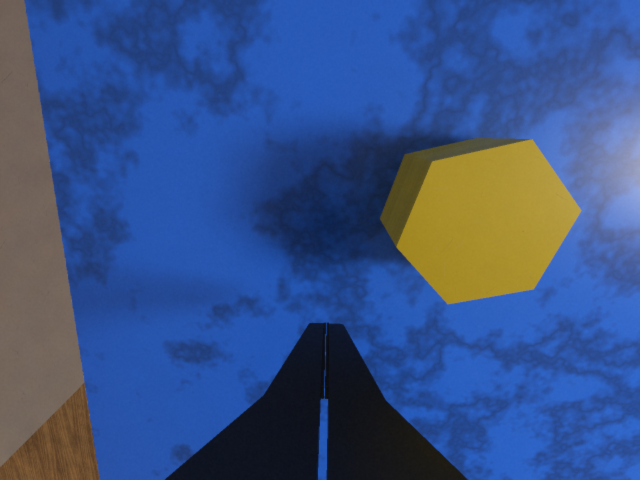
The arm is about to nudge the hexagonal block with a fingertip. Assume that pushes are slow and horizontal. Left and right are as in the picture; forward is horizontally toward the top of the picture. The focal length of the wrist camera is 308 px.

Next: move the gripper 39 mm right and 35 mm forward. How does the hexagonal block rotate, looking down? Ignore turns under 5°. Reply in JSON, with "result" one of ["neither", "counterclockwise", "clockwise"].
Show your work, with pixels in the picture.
The push goes from (326, 327) to (445, 239).
In the picture, it goes mostly right.
The center of mass is at (463, 215). Projected to the push's height, it's at (474, 222).
The push's line passes through the center of mass.
Pushing right, through the center of mass, slides it with almost no turn.
Answer: {"result": "neither"}
